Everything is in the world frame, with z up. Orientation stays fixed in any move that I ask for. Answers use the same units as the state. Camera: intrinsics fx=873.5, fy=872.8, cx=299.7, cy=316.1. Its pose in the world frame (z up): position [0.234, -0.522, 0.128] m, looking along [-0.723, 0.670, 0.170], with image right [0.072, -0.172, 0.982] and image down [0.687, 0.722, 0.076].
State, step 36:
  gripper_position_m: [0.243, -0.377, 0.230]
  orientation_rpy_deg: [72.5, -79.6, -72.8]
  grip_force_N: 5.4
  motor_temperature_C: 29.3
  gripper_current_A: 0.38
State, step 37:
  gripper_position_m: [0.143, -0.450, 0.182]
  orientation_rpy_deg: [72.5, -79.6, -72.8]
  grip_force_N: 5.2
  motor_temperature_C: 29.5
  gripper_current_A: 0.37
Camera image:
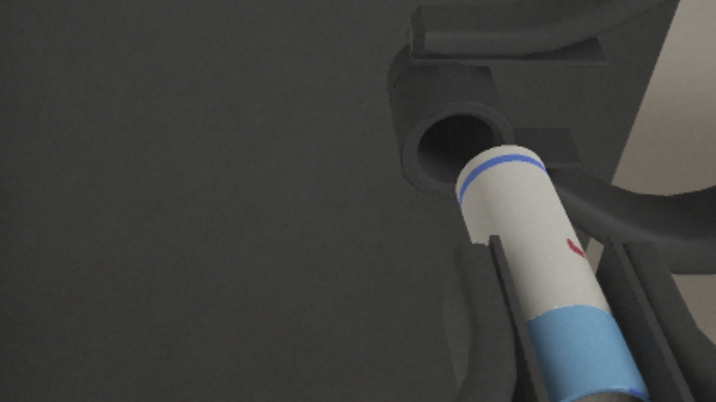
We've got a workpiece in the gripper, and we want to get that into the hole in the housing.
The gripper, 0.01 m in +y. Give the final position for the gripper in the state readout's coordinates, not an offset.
[0.143, -0.440, 0.182]

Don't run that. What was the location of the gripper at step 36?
[0.243, -0.377, 0.230]

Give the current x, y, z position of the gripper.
[0.143, -0.450, 0.182]
